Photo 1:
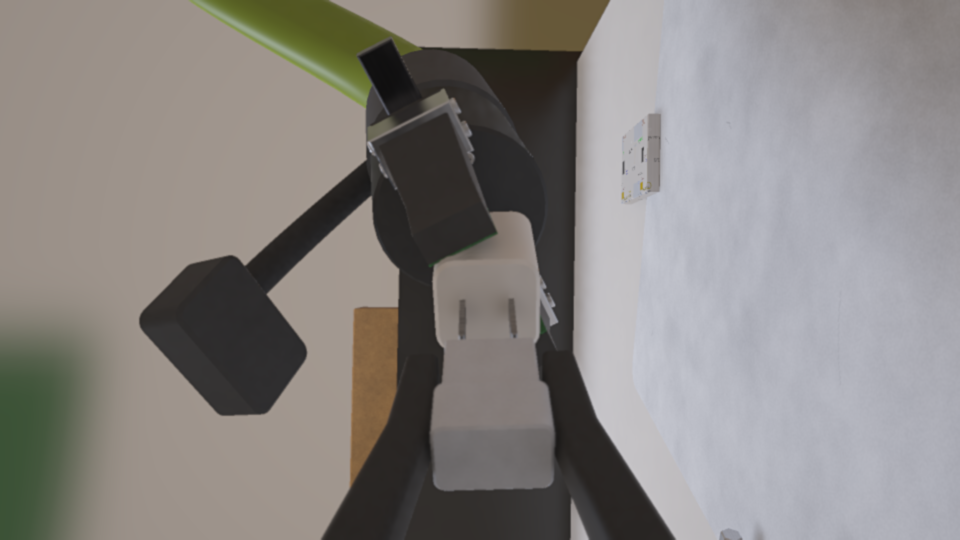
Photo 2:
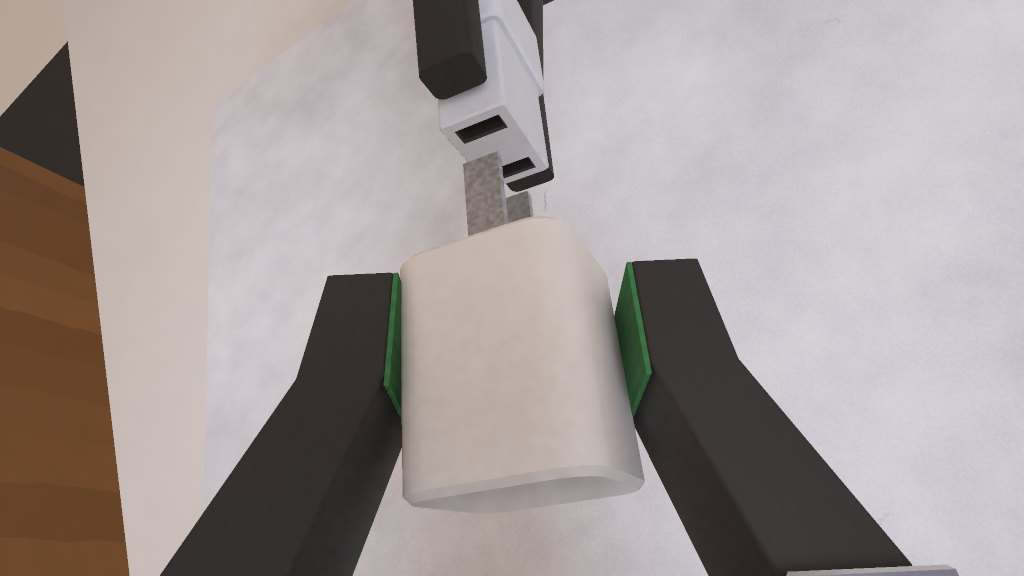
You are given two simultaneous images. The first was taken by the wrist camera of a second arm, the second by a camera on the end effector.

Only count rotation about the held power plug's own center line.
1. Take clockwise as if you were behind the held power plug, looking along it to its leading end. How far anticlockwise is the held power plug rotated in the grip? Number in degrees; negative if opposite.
23
